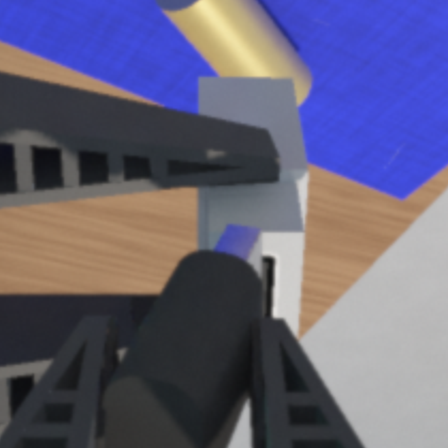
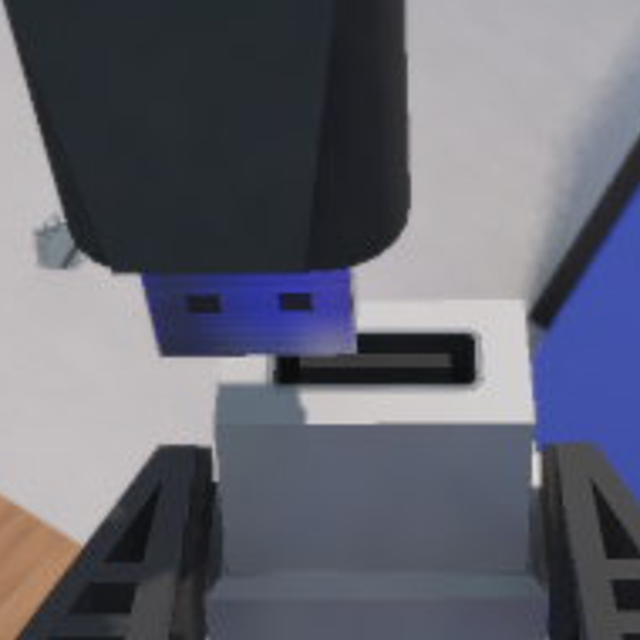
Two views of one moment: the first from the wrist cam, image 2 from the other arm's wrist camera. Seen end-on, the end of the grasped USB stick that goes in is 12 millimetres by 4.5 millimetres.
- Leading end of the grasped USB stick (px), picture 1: [243, 267]
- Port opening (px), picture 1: [254, 296]
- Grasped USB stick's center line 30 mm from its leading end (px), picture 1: [171, 414]
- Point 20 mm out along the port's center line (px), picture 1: [260, 393]
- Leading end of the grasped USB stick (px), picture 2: [259, 327]
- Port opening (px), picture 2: [374, 359]
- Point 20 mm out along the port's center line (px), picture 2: [370, 85]
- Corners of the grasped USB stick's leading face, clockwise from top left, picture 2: [163, 299], [358, 295], [357, 356], [158, 360]
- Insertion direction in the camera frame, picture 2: [0.00, 0.76, 0.65]
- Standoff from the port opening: 4 mm
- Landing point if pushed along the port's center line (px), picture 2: [263, 377]
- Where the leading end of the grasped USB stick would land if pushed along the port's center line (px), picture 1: [242, 250]
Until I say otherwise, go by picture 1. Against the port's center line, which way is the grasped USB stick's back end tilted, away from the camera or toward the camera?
Toward
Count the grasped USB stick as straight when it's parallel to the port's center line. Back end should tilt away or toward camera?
away
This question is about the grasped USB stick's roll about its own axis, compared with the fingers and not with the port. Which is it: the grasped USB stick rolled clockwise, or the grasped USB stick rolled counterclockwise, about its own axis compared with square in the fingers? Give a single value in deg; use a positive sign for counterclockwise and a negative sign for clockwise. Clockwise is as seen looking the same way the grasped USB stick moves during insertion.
0
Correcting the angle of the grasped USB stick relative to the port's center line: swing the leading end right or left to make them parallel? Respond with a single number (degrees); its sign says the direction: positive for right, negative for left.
-16
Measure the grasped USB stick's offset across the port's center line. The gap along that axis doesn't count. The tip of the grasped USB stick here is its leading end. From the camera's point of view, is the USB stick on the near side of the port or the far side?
The near side.
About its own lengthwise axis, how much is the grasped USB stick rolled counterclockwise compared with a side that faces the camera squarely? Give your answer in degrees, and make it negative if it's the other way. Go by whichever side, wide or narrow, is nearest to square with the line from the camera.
+20
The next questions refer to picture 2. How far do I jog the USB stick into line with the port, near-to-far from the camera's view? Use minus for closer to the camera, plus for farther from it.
+1 mm
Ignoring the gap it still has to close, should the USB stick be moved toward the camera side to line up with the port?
No
